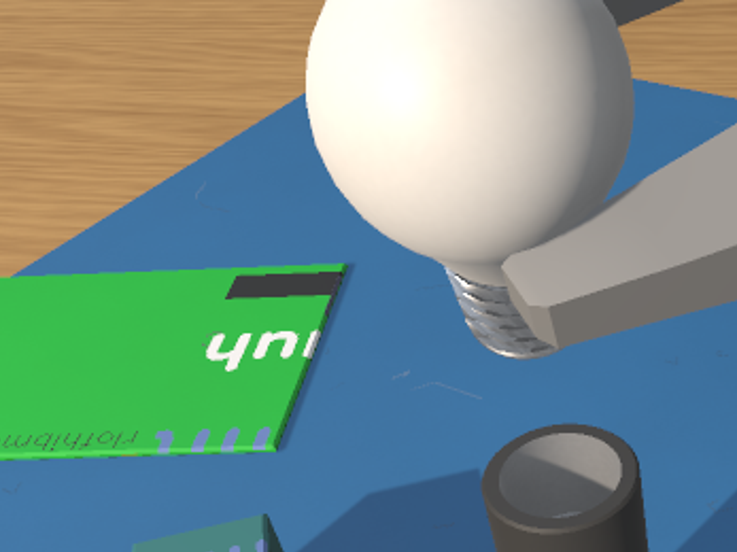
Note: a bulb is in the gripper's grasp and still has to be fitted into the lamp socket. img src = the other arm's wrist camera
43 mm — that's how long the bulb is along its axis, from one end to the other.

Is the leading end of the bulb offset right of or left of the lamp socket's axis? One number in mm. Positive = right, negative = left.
0

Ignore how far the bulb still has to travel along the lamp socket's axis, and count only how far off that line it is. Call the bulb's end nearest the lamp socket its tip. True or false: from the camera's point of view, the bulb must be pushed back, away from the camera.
False

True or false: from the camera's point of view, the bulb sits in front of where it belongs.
False

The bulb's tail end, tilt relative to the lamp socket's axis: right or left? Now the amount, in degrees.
3 degrees left

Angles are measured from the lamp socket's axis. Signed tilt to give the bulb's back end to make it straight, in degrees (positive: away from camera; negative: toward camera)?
+21°

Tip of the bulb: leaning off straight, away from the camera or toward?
Away

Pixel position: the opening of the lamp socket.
(560, 473)

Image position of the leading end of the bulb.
(529, 306)

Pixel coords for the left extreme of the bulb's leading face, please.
(466, 318)

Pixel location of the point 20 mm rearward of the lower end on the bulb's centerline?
(495, 182)

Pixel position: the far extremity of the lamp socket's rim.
(553, 434)

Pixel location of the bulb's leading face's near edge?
(540, 359)

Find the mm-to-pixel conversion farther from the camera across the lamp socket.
5.7

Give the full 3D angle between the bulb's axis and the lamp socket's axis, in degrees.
22
